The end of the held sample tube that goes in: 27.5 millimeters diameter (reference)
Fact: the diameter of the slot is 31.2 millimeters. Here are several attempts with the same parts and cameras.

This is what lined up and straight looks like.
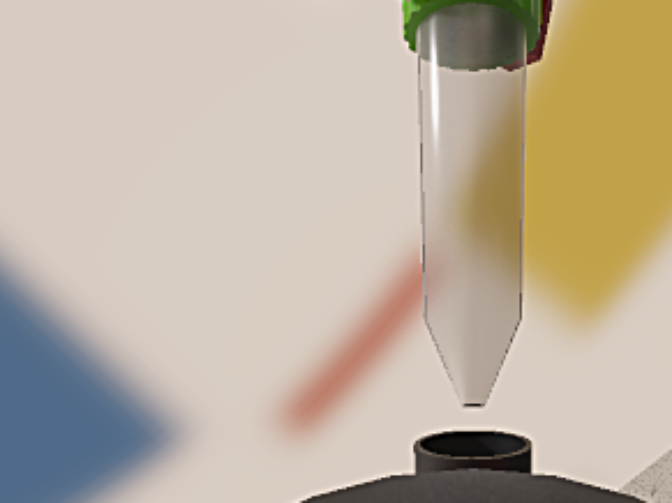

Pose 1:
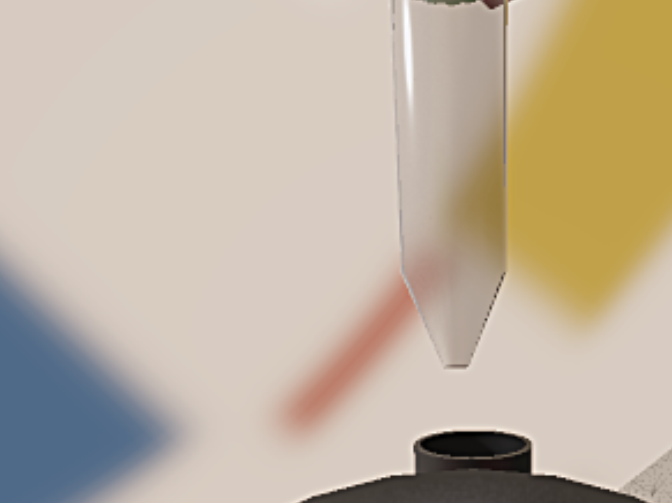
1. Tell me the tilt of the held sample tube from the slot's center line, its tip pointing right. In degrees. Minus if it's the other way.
0
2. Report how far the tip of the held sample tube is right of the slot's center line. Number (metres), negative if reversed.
-0.0048
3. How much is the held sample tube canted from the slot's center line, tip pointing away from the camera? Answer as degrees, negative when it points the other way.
1
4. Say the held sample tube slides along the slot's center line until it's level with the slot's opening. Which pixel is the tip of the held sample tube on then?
(456, 447)
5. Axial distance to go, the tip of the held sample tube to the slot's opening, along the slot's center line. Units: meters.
0.0229 m
